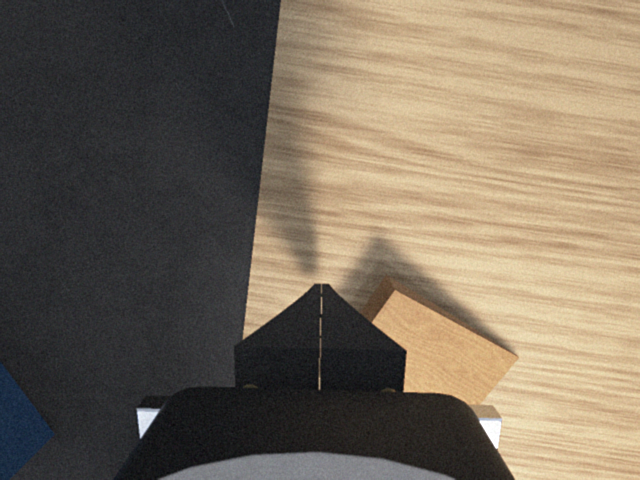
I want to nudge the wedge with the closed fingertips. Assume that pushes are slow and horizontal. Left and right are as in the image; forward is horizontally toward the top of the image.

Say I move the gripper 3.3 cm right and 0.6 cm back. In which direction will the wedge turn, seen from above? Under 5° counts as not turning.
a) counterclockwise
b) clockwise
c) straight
b

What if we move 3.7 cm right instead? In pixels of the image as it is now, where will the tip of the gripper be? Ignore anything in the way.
(396, 300)

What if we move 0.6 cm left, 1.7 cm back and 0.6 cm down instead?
(309, 326)
